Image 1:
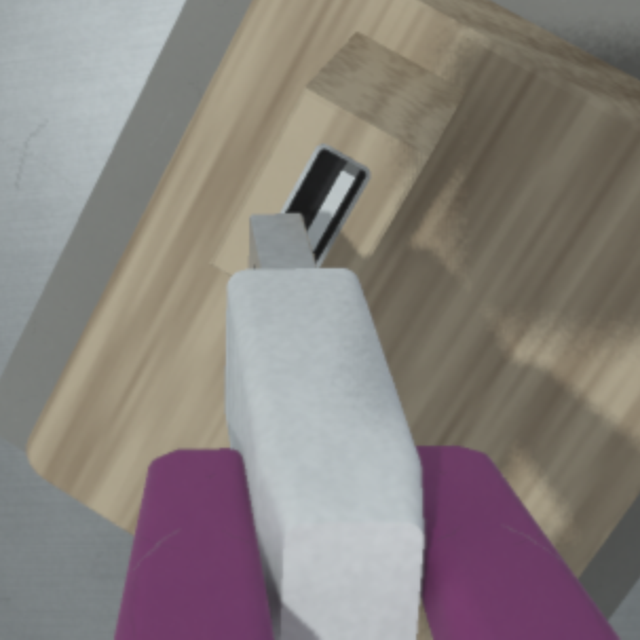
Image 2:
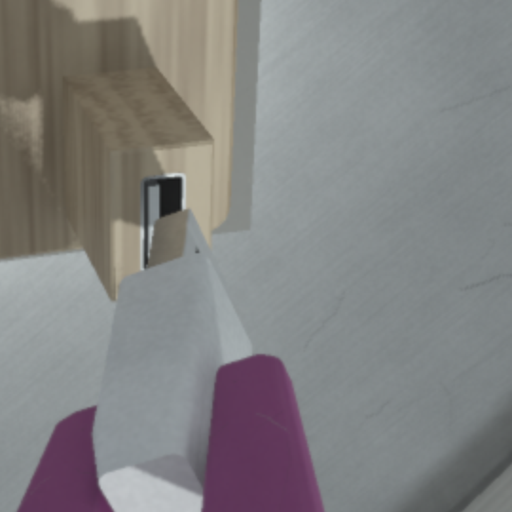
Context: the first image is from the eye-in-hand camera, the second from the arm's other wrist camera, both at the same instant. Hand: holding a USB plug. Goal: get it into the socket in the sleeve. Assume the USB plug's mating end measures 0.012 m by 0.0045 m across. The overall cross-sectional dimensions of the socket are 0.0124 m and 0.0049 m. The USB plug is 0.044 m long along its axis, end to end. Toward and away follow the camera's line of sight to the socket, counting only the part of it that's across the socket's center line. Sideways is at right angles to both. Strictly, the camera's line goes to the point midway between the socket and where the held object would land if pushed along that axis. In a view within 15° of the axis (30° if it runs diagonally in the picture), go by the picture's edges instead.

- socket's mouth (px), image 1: (314, 213)
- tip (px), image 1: (273, 275)
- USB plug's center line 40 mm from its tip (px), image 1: (341, 562)
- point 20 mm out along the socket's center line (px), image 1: (261, 289)
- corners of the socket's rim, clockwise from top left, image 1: (321, 146), (368, 172), (307, 279), (262, 253)
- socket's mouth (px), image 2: (162, 224)
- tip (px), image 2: (193, 255)
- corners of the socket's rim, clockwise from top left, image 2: (143, 179), (182, 175), (181, 266), (143, 271)
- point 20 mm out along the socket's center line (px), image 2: (214, 303)
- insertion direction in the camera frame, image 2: [-0.28, -0.50, 0.82]
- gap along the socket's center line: 12.2 mm
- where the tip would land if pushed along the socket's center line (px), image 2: (162, 209)
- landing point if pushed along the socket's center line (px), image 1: (305, 230)
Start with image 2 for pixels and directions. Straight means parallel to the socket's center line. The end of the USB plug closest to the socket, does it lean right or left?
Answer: It leans right.
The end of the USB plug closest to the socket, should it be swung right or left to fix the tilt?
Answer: It should be swung left.
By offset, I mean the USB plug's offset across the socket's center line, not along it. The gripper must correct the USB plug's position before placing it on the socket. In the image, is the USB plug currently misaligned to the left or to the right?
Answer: To the right
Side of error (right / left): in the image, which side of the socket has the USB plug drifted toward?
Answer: Right
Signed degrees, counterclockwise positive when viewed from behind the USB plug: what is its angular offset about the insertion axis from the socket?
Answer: +25
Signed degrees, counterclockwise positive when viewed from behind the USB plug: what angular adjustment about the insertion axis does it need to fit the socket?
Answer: -25
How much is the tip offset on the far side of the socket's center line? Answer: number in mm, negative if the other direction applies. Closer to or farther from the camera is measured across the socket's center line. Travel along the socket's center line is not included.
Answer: -1.7
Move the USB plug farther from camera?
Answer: Yes
